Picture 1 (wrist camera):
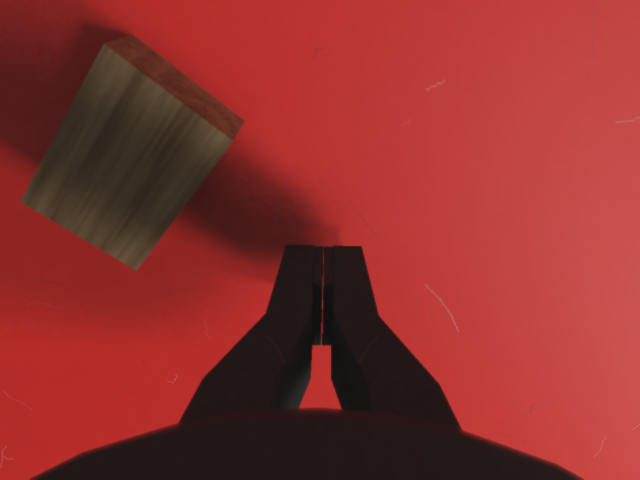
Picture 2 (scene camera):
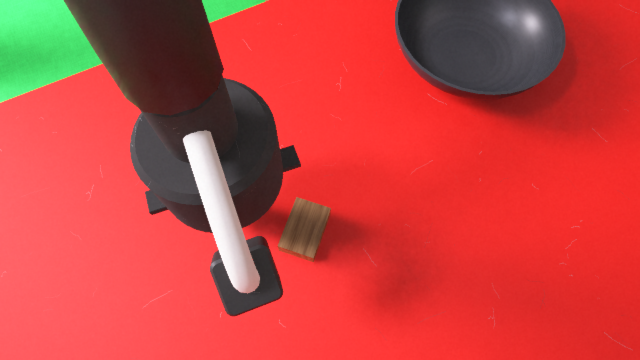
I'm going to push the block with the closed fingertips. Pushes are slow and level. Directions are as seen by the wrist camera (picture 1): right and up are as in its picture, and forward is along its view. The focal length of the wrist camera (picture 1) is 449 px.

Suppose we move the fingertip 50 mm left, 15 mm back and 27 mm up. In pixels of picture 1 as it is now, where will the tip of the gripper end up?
(122, 171)

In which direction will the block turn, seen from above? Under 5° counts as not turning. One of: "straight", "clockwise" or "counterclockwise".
clockwise
